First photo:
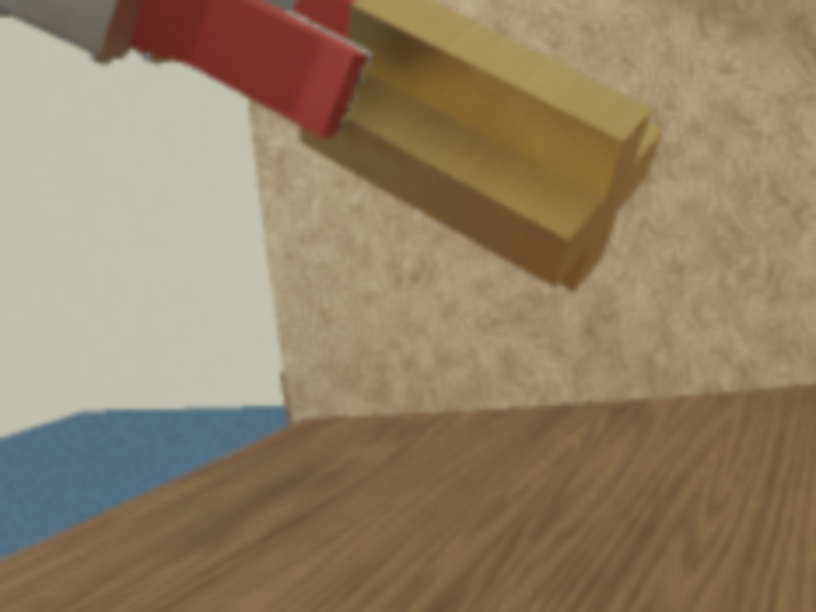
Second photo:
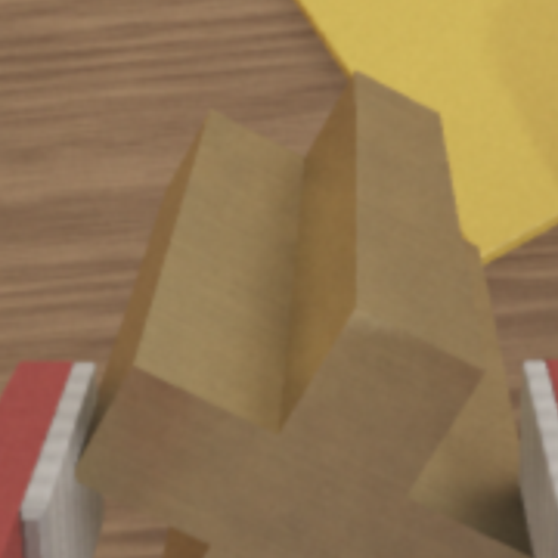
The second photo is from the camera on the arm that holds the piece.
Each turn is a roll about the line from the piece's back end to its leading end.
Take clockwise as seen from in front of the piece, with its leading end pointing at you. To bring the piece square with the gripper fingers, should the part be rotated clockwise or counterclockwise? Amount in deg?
Clockwise, 29°
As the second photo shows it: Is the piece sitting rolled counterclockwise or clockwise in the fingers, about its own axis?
Clockwise
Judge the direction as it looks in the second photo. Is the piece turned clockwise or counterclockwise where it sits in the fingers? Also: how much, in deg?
Clockwise, 29°
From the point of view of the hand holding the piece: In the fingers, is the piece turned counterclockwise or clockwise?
Clockwise
